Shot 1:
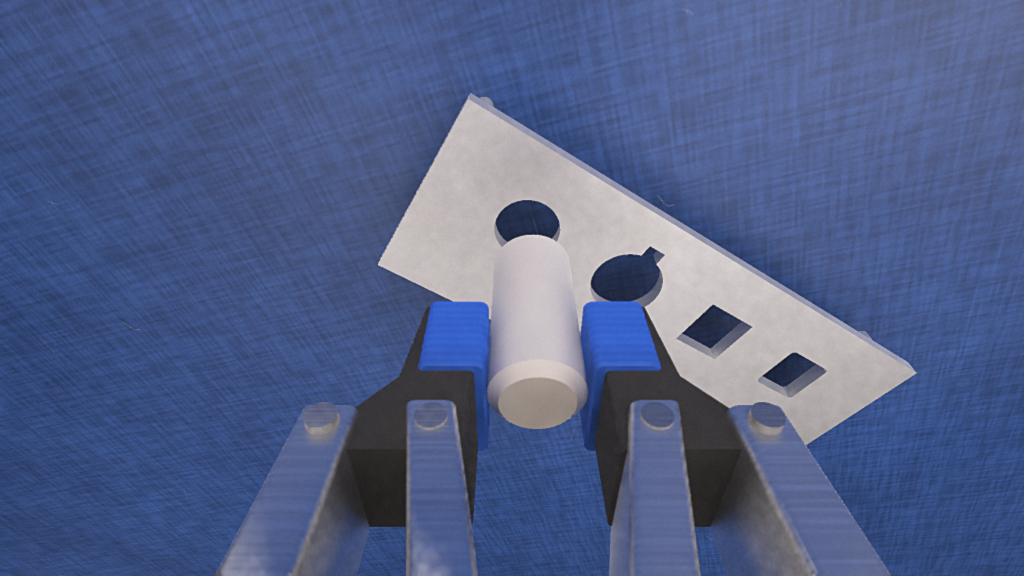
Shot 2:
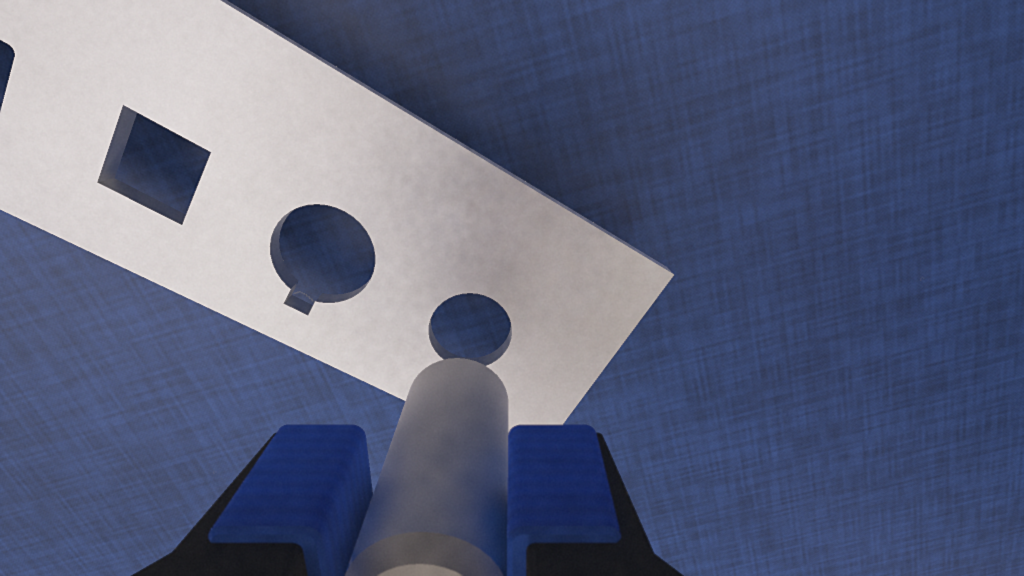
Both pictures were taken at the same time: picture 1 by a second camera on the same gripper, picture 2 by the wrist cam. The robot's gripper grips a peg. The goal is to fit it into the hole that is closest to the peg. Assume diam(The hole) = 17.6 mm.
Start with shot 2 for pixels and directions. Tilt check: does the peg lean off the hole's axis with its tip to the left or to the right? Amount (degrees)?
Right, 2 degrees
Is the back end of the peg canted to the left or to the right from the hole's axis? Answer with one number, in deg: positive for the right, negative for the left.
-2
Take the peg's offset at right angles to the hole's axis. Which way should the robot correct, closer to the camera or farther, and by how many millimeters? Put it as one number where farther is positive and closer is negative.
-3.1 mm
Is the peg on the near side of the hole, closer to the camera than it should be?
No
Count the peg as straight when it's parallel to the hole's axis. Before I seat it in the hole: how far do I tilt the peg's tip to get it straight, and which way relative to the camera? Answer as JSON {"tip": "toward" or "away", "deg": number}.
{"tip": "toward", "deg": 2}
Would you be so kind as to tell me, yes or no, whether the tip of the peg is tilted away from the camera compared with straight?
Yes
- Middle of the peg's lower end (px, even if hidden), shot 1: (531, 262)
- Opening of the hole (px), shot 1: (527, 229)
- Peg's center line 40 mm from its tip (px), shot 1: (537, 395)
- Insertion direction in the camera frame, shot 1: [0.04, -0.59, 0.81]
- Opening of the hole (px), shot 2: (470, 331)
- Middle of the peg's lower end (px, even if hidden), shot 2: (459, 397)
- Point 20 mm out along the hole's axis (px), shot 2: (466, 381)
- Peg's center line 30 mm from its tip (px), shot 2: (437, 526)
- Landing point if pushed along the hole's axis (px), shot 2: (464, 344)
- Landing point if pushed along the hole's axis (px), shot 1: (532, 219)
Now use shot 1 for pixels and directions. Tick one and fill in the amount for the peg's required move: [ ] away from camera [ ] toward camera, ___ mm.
Away from camera, 3.0 mm
